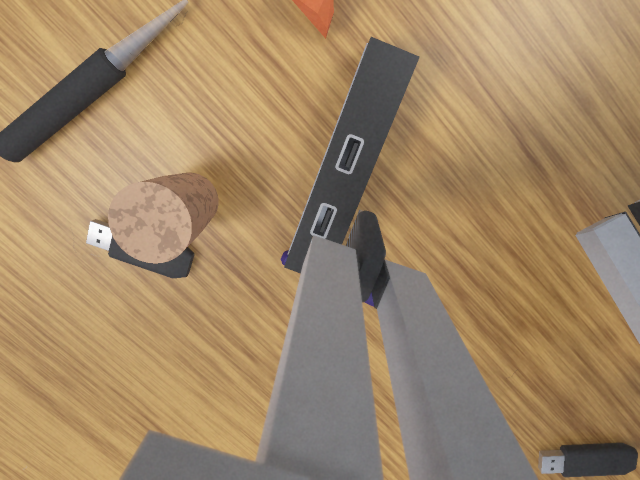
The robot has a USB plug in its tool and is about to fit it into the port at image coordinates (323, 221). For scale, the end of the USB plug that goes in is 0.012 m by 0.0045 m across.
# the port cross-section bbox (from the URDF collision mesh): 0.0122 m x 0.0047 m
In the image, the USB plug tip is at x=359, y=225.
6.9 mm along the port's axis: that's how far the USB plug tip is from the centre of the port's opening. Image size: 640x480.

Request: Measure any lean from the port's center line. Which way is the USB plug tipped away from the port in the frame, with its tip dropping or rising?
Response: rising

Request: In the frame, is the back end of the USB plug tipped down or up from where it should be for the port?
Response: down

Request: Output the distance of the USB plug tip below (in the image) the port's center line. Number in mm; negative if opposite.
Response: -0.3

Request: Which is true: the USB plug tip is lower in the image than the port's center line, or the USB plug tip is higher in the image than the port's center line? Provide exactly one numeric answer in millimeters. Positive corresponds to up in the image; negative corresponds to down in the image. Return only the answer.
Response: 0.3

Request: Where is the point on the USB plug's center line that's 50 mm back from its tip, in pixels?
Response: x=365, y=280

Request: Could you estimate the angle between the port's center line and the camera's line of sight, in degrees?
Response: 15°

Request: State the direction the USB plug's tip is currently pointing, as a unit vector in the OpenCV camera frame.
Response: [0.05, -0.32, 0.95]

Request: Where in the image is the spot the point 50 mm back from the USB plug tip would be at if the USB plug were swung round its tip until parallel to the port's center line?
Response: x=368, y=273

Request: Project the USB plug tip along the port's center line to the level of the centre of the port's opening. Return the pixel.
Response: x=358, y=220
